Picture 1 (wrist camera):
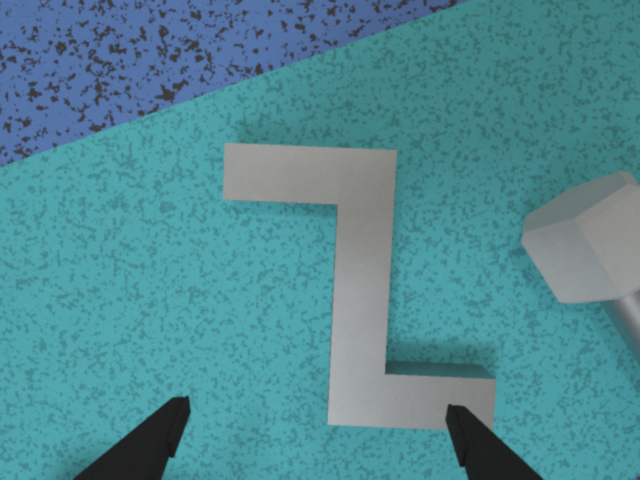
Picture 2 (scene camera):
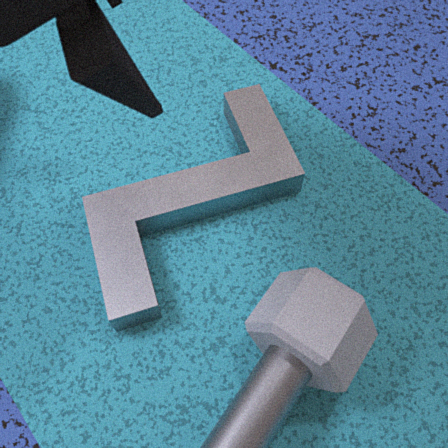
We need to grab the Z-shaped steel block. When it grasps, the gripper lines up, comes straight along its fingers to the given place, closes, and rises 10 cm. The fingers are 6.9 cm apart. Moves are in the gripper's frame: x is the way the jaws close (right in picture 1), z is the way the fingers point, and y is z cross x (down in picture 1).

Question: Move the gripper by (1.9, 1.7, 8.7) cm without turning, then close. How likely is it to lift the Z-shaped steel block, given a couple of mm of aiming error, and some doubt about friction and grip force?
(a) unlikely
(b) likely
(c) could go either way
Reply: c

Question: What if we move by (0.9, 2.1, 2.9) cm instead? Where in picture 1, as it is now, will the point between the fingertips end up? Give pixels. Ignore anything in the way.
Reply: (345, 392)
